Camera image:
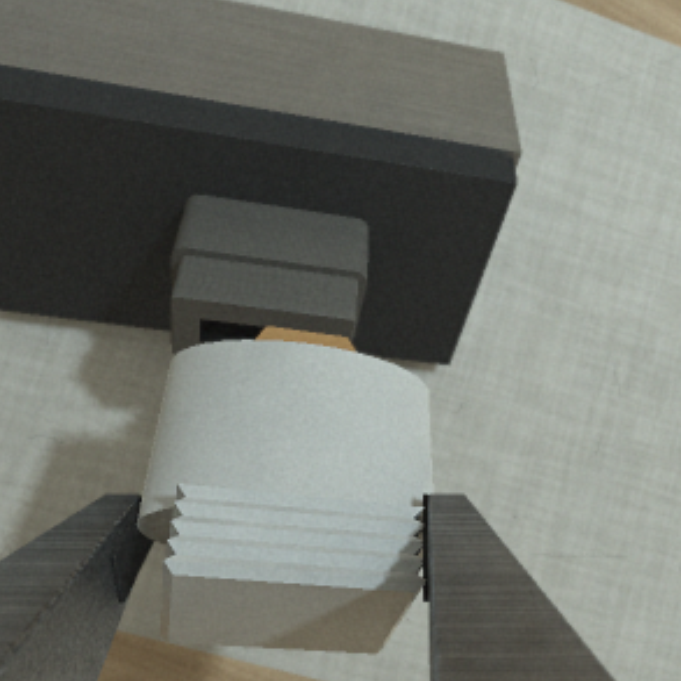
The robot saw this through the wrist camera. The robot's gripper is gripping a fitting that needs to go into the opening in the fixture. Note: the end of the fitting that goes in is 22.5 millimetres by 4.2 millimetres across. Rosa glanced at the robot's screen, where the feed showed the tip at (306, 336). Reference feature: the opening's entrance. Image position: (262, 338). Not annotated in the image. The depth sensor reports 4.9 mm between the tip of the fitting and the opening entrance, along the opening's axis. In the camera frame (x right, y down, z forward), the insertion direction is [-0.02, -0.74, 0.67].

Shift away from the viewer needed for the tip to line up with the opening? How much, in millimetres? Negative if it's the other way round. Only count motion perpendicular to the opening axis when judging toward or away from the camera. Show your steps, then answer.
Tip at (306, 336), opening at (262, 338)
Gap along the axis ≈ 4.9 mm
Pushed straight in, it lands at (308, 318)
Its miss has a component of 25.0 px toward the viewer
Scale that way ≈ 3.22 px/mm
Offset = 25.0 / 3.22 = 7.8 mm
Final answer: 7.8
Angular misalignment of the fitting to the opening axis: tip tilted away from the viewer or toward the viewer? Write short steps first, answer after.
If it were straight, the fitting would be seen about 48° from end-on
It's seen about 50° from end-on
Its back end leans 50 - 48 = 2° away from the viewer, so its tip points toward the viewer
Final answer: Toward
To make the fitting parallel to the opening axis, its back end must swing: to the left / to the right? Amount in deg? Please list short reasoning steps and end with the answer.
Tip at (306, 336)
50 mm back along its center line: (288, 572)
If it were straight, that would be at (283, 567)
The difference has a component of 5.9 px to the right
At about 6.25 px/mm, that's 5.9 / 6.25 = 0.9 mm
Its back end leans asin(0.9 / 50) = 1° that way, so its tip points to the left
Final answer: Left, 1°
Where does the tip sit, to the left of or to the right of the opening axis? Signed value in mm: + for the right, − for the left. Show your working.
Tip at (306, 336), opening at (262, 338)
Gap along the axis ≈ 4.9 mm
Pushed straight in, it lands at (308, 318)
Its miss has a component of 43.3 px to the right
Scale that way ≈ 4.86 px/mm
Offset = 43.3 / 4.86 = 8.9 mm
Final answer: 8.9
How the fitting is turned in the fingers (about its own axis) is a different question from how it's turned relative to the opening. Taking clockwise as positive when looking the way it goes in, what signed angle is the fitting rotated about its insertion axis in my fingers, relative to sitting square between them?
15°
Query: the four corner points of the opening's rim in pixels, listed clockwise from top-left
(200, 318), (325, 334), (320, 356), (199, 342)
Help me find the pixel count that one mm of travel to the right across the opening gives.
4.8
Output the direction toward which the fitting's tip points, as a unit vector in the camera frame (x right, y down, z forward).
[-0.03, -0.76, 0.65]
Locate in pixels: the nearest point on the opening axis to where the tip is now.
(259, 355)
